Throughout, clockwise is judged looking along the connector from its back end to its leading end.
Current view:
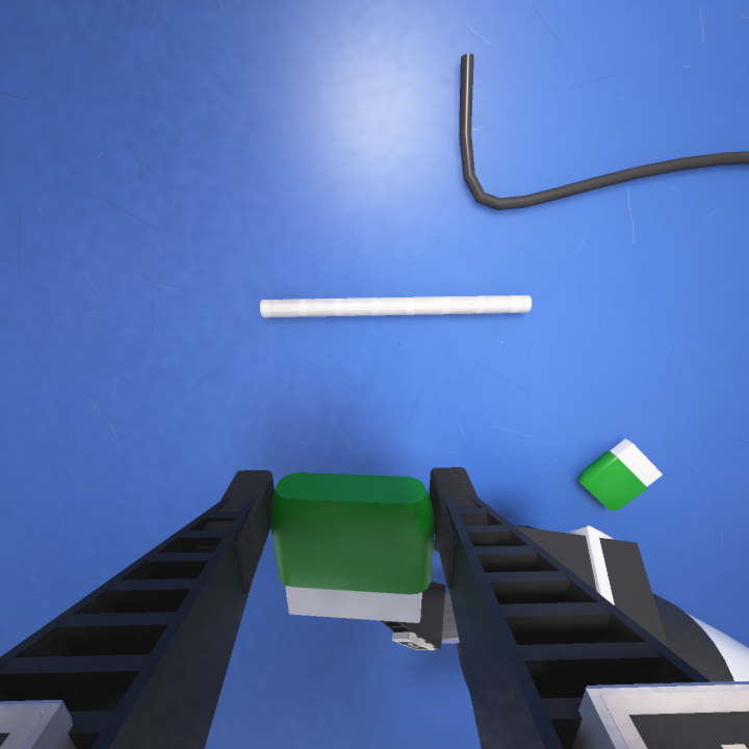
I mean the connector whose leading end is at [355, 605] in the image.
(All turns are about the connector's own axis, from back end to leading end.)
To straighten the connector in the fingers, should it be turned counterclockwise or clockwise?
Counterclockwise
